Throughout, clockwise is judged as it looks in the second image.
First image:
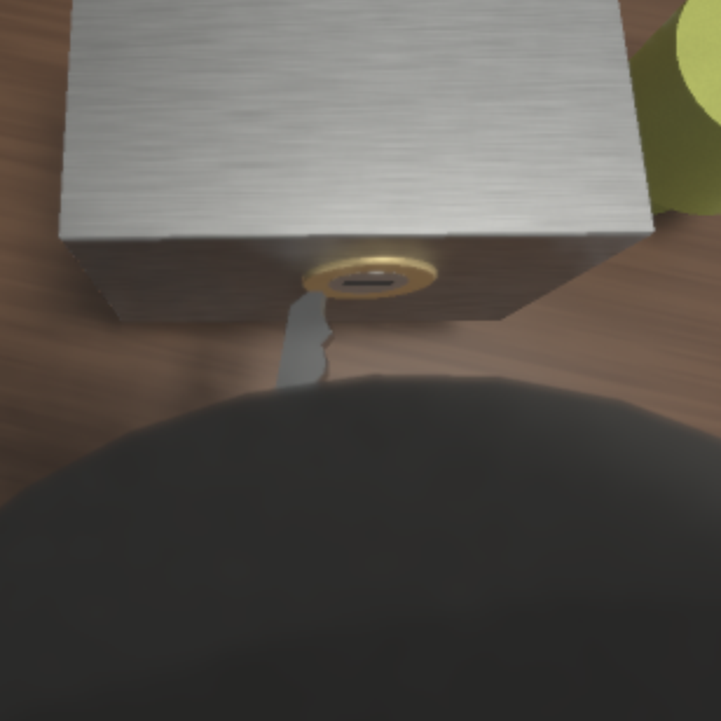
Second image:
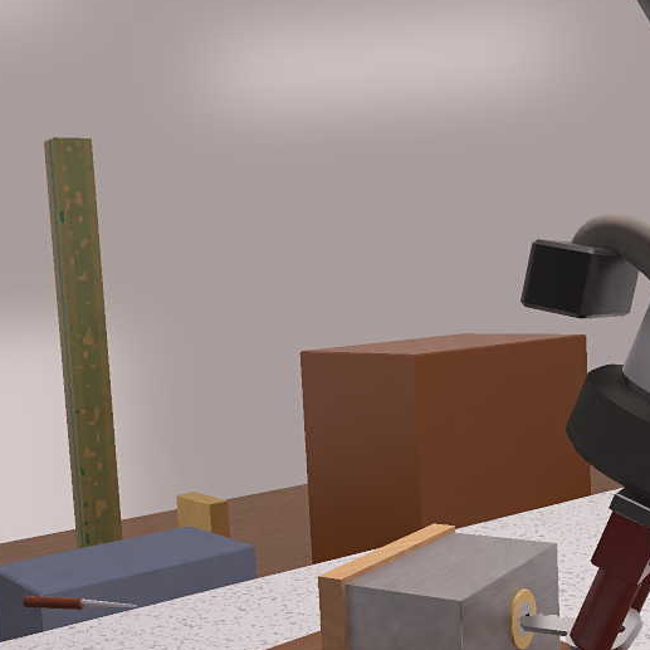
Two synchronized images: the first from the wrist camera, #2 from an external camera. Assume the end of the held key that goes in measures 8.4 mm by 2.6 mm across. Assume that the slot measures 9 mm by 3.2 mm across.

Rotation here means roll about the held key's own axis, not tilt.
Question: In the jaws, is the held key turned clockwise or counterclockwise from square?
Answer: counterclockwise
